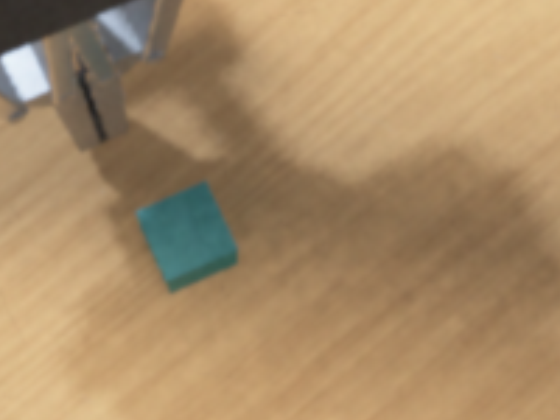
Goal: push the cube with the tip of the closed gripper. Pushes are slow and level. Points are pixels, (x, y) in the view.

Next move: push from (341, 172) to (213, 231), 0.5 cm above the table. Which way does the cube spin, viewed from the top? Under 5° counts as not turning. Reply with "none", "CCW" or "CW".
none

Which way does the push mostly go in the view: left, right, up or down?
left
